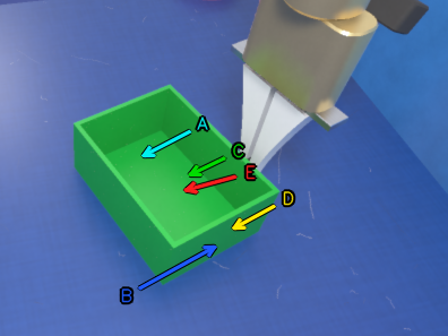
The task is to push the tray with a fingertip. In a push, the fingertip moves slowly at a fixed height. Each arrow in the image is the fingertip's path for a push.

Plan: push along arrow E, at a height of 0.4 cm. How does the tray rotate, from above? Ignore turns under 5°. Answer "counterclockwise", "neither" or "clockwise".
neither
